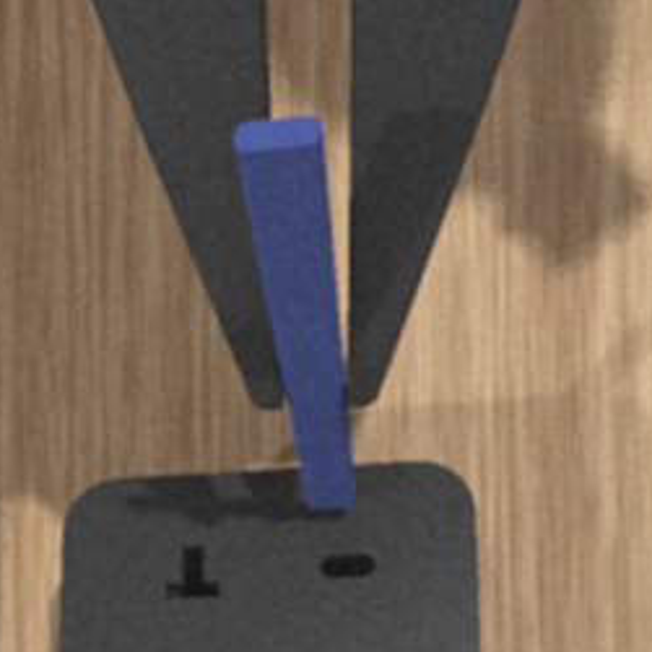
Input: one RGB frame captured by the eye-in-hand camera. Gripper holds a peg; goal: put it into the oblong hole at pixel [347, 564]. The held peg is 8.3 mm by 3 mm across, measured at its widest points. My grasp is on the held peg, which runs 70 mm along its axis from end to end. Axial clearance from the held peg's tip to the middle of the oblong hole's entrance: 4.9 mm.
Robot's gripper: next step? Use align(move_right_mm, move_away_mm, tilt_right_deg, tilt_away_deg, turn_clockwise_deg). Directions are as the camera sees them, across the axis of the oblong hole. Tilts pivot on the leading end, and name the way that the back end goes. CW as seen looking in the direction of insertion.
align(1.9, -9.6, 2, 0, -1)

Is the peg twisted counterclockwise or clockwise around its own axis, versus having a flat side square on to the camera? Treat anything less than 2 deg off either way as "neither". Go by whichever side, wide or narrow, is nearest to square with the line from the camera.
clockwise

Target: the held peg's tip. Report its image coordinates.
[331, 500]

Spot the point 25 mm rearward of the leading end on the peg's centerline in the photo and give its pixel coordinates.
[319, 416]

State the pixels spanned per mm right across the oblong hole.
5.8

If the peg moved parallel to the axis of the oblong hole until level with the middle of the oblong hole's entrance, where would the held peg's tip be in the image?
[333, 513]

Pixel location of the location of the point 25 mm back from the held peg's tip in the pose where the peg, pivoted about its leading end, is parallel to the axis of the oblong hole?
[324, 414]
